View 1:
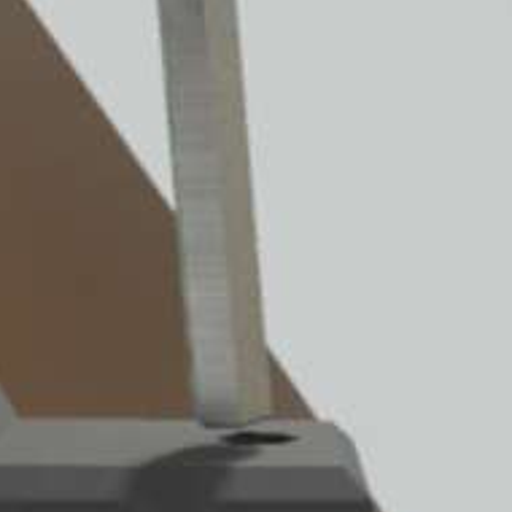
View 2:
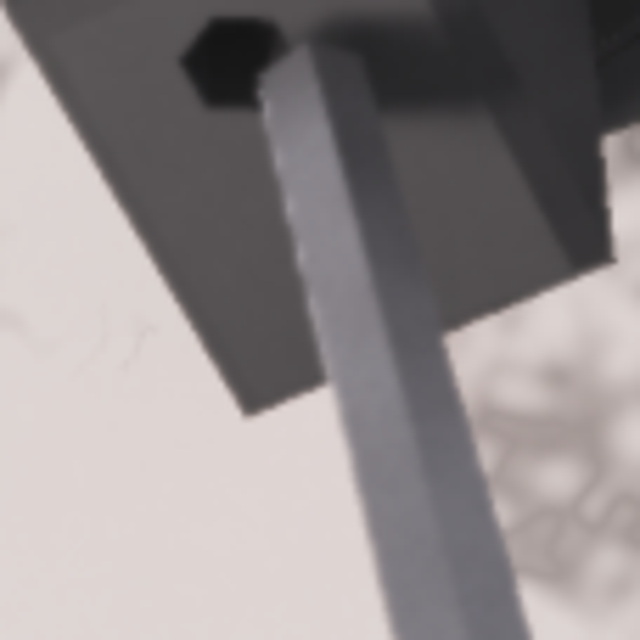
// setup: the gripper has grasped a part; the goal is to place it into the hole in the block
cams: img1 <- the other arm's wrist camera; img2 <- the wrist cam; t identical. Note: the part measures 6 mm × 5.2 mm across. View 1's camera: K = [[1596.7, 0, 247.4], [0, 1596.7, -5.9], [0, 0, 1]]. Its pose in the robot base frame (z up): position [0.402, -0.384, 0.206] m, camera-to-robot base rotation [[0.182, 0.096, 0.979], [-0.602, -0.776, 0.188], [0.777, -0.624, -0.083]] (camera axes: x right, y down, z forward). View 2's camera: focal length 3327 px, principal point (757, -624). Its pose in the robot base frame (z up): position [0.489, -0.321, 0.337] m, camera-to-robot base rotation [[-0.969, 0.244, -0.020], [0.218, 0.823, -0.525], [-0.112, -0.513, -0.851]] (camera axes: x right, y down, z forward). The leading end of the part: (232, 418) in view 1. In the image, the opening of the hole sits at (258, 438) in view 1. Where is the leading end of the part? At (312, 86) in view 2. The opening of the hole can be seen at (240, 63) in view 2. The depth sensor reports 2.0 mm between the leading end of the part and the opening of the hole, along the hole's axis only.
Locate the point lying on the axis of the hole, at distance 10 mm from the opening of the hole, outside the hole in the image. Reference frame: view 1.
(257, 299)
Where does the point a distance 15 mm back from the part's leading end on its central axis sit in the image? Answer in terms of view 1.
(214, 209)
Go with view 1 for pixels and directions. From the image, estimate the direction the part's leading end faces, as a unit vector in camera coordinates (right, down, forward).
[0.09, 1.00, 0.04]
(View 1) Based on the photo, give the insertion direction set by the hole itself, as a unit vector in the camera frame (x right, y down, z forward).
[0.00, 1.00, -0.10]
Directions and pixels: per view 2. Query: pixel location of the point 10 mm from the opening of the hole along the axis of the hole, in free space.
(231, 173)
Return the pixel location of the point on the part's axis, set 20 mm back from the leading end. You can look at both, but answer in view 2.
(376, 323)
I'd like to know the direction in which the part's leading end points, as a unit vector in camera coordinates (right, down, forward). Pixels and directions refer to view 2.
[-0.26, -0.35, 0.90]
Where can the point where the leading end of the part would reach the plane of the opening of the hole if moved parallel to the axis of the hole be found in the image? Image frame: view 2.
(313, 66)
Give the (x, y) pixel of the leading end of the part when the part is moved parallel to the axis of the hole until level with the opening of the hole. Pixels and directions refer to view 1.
(232, 446)
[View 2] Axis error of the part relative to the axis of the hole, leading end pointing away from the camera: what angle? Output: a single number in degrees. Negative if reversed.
-0.3
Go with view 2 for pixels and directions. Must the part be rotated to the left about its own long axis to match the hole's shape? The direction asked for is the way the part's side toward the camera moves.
yes
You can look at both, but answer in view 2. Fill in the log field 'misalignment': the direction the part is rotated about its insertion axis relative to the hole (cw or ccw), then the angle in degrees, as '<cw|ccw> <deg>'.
cw 18.4
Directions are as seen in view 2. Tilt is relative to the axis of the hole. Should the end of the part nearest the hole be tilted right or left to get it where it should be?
right
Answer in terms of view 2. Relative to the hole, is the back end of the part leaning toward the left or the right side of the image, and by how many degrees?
Toward the right side, 9.4 degrees
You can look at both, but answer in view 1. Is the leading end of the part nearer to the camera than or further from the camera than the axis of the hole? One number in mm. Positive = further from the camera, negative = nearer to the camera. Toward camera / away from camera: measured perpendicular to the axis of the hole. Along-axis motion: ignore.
-3.3
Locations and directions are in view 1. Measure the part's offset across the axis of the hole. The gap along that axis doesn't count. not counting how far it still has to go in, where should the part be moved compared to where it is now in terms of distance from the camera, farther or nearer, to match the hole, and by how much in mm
farther, 3.3 mm
